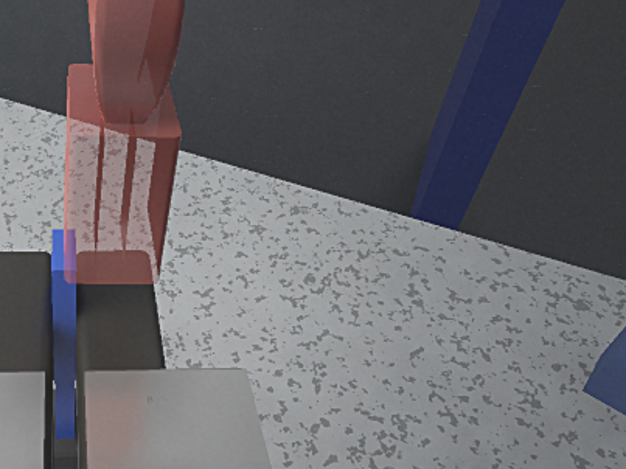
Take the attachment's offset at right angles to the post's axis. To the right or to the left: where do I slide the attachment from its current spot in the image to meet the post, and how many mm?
To the left, 6 mm

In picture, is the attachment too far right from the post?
Yes

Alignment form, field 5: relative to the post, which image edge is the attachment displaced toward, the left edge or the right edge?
Right edge

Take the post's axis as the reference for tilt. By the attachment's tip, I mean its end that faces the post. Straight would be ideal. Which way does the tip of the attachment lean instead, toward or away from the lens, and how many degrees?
Toward the lens, 7°

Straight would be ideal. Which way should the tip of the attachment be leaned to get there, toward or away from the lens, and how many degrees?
Away from the lens, 7°
